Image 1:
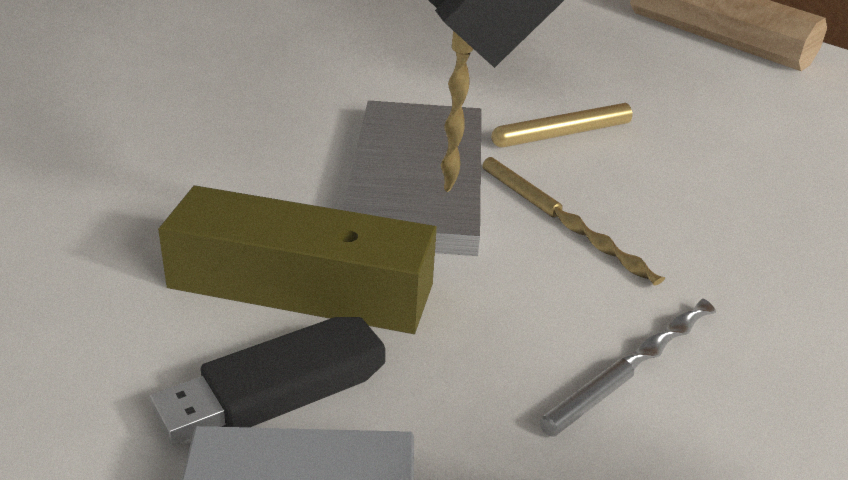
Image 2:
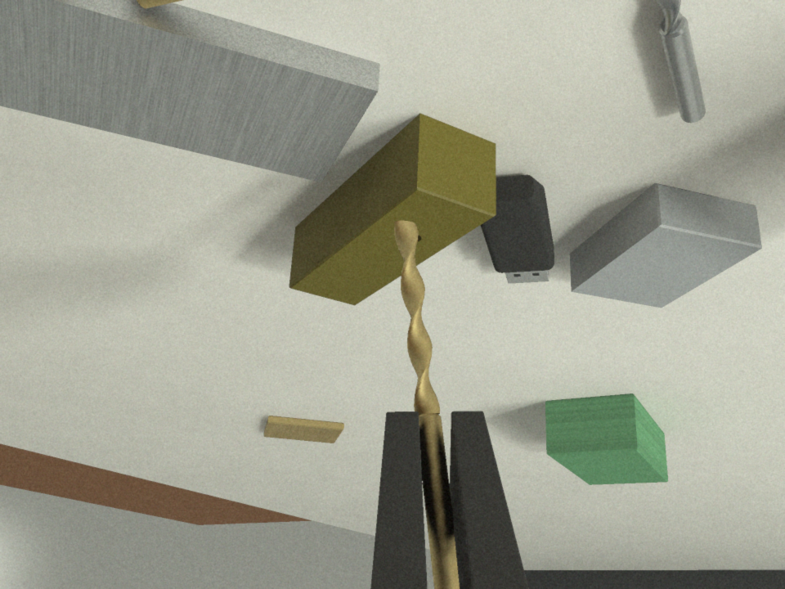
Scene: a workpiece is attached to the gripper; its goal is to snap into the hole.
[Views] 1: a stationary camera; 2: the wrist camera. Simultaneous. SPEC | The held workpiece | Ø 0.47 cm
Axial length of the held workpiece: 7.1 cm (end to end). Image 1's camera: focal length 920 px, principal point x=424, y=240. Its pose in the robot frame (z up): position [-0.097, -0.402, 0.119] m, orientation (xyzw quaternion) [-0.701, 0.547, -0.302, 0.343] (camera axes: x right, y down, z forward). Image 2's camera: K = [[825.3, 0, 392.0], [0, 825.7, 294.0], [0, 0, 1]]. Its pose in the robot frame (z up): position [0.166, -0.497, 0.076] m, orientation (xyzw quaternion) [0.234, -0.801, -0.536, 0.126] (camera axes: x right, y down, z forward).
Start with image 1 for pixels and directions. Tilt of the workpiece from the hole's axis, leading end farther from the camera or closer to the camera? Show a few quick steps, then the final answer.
Leading end at x=448, y=185
30 mm back along its center line: x=458, y=84
If it were straight, that would be at x=456, y=73
The difference has a component of 9.1 px closer to the camera
At about 1.97 px/mm, that's 9.1 / 1.97 = 4.6 mm
Its back end leans asin(4.6 / 30) = 9° that way, so its leading end points farther from the camera
So: farther
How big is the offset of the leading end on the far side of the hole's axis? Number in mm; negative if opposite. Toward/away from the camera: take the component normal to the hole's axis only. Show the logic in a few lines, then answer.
Image 1: leading end at x=448, y=185, hole at x=348, y=236
Image 2: leading end at x=405, y=223, hole at x=411, y=238
Let g be the gap along the axis, d the offset away from image 1's camera, and s the offset to the right in image 1
s ≈ 24.0 mm
In image 1 it looks 12.5 mm out along the axis: 0.81 g + 0.58 d - 0.04 s = 12.5
In image 2 it looks -1.3 mm across the axis (right is positive): -0.95 d + 0.31 s = -1.3
Solving: g = 10.0 mm, d = 9.2 mm
So: +9.2
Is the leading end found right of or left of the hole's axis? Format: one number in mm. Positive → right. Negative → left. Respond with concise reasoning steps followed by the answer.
Leading end at x=448, y=185, hole at x=348, y=236
Gap along the axis ≈ 9.9 mm
Pushed straight in, it lands at x=445, y=218
Its miss has a component of 97.0 px right
Scale that way ≈ 4.05 px/mm
Offset = 97.0 / 4.05 = 24.0 mm
So: +24.0
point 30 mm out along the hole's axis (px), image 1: x=348, y=127
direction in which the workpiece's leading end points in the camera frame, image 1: [-0.06, 0.71, 0.70]
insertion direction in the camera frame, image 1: [-0.05, 0.81, 0.58]
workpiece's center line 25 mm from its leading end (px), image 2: x=419, y=342
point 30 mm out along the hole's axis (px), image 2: x=405, y=360
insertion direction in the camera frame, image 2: [0.05, -0.92, 0.39]
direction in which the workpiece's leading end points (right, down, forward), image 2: [-0.10, -0.93, 0.36]
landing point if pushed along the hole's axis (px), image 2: x=407, y=180
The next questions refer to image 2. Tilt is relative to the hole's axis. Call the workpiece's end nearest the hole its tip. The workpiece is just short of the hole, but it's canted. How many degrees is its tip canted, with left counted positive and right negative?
+9°
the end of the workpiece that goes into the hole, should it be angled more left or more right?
right
